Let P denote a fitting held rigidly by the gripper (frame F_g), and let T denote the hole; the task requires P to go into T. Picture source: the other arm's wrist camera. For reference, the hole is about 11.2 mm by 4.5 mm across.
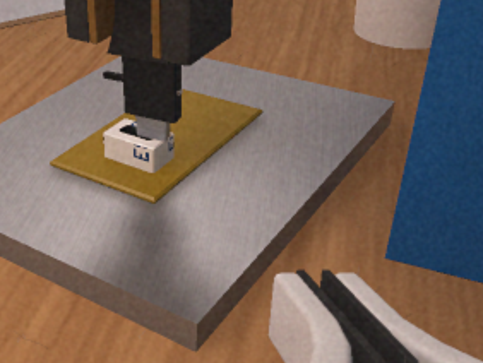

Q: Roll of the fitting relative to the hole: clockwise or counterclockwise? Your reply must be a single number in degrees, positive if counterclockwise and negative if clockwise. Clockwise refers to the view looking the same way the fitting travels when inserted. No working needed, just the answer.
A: 7
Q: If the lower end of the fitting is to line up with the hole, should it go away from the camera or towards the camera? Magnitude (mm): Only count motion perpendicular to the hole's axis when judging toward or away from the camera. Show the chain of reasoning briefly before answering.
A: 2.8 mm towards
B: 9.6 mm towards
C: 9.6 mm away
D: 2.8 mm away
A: Tip at (153, 136), hole at (138, 132)
Gap along the axis ≈ 0.2 mm
Pushed straight in, it lands at (153, 136)
Its miss has a component of 4.6 px towards the camera
Scale that way ≈ 1.64 px/mm
Offset = 4.6 / 1.64 = 2.8 mm
So: D
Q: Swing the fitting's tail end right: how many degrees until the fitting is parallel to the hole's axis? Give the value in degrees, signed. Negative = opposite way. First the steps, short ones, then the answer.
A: Tip at (153, 136)
30 mm back along its center line: (150, 38)
If it were straight, that would be at (152, 37)
The difference has a component of 2.1 px left
At about 3.77 px/mm, that's 2.1 / 3.77 = 0.6 mm
Its tail end leans asin(0.6 / 30) = 1° that way, so its tip points right
So: 1
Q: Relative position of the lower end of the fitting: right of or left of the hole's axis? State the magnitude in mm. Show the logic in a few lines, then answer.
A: Tip at (153, 136), hole at (138, 132)
Gap along the axis ≈ 0.2 mm
Pushed straight in, it lands at (153, 136)
Its miss has a component of 14.6 px right
Scale that way ≈ 3.44 px/mm
Offset = 14.6 / 3.44 = 4.2 mm
So: 4.2 mm right
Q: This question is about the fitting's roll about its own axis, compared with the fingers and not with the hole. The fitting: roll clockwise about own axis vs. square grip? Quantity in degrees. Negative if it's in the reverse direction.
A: -7
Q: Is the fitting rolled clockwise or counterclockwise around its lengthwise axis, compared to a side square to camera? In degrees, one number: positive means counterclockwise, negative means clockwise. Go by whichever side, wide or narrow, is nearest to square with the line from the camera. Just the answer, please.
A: -27
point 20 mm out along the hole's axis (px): (137, 69)
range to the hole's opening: 20.7 cm
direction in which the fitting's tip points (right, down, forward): [0.07, 0.83, 0.55]
